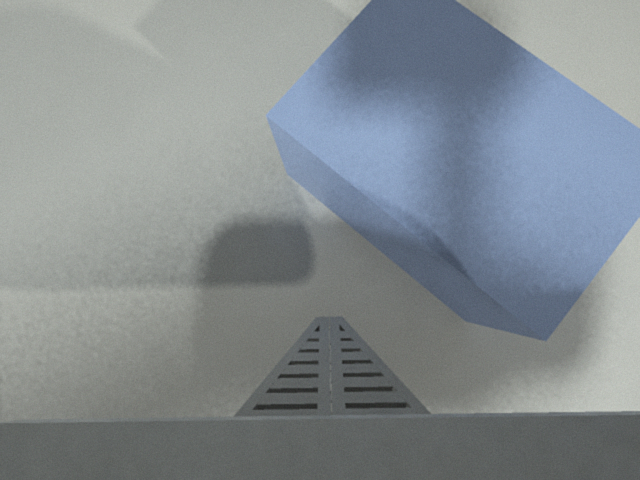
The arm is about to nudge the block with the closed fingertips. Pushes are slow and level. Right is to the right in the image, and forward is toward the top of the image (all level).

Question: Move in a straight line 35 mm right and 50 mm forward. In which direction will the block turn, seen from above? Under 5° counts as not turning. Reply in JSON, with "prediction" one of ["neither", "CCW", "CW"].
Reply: {"prediction": "neither"}
